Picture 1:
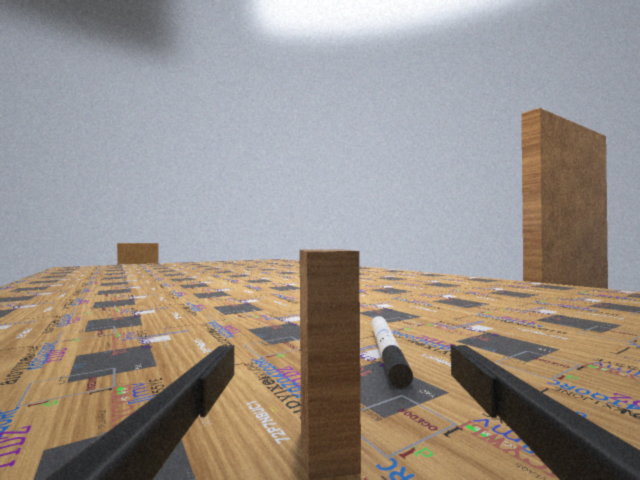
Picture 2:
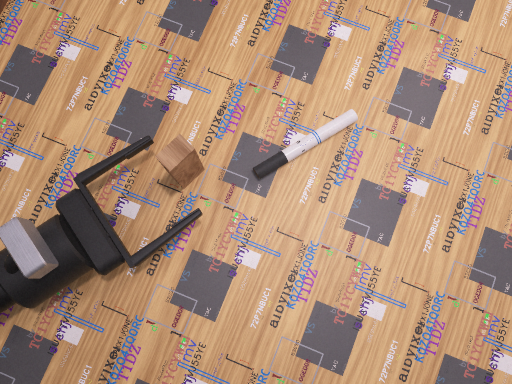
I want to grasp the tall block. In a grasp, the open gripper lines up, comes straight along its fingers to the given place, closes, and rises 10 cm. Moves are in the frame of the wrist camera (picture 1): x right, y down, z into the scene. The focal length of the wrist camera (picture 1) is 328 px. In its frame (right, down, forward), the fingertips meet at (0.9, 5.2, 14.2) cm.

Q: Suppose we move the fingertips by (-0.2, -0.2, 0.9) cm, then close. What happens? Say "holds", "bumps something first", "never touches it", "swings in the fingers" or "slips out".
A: holds
